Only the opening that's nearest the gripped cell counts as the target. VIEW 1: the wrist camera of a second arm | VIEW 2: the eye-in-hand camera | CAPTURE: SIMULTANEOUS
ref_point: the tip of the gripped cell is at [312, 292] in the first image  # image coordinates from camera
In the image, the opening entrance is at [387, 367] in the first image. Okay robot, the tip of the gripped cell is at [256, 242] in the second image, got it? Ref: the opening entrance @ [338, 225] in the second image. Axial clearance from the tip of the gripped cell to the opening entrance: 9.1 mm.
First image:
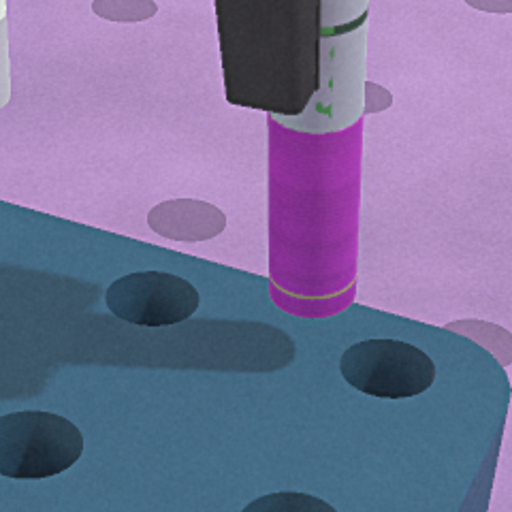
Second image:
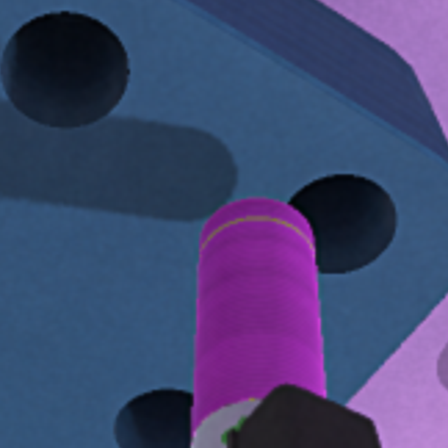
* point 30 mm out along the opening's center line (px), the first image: [416, 153]
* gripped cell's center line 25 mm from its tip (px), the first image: [315, 113]
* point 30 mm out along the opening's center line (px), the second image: [391, 423]
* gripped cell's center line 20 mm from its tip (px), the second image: [259, 393]
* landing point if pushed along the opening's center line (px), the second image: [248, 191]
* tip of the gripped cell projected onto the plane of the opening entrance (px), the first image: [307, 352]
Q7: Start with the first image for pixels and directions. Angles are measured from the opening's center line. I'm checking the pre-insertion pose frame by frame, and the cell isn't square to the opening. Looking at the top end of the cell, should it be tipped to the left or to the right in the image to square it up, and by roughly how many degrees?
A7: To the right, about 3°
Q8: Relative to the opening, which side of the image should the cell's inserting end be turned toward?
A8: Left
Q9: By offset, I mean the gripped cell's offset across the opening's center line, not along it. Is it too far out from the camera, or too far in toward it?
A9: Too far out from the camera, 1 mm.
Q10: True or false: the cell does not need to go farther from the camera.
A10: True
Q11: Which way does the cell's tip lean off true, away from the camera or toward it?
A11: Away
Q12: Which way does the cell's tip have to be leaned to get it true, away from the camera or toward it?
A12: Toward
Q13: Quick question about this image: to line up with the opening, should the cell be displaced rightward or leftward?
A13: It should be displaced rightward.
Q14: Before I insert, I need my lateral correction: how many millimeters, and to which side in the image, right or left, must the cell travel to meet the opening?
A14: 10 mm, right
